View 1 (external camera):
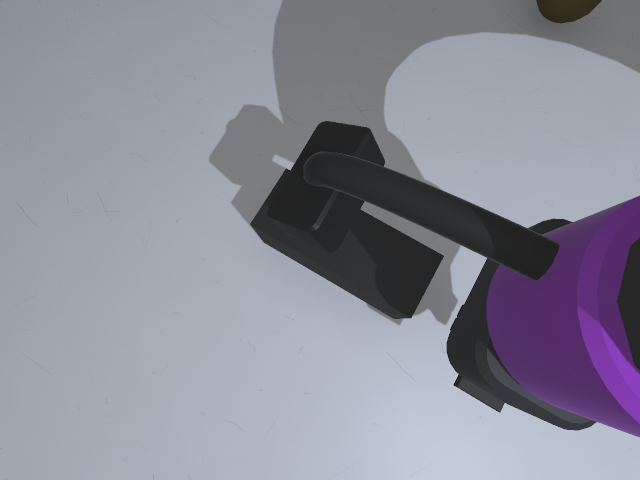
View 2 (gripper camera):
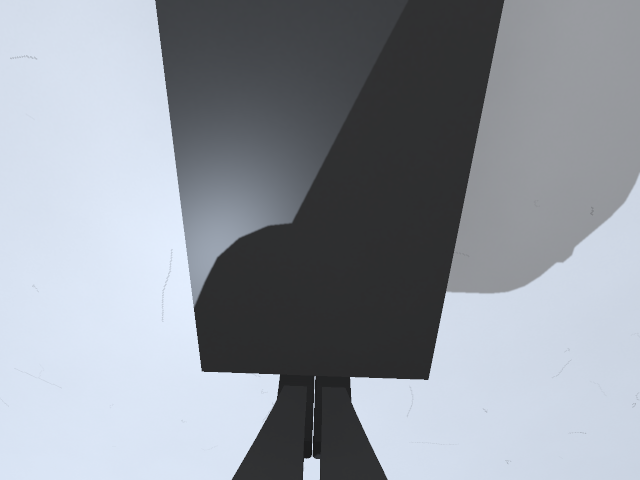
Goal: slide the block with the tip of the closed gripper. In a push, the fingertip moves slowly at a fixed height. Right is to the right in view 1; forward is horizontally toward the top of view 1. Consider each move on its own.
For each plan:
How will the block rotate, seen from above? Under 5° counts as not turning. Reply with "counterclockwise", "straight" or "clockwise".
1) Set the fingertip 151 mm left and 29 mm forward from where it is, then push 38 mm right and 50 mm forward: clockwise
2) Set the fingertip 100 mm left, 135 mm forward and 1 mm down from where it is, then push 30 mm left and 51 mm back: counterclockwise
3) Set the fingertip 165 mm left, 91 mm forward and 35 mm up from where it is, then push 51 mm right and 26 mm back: straight
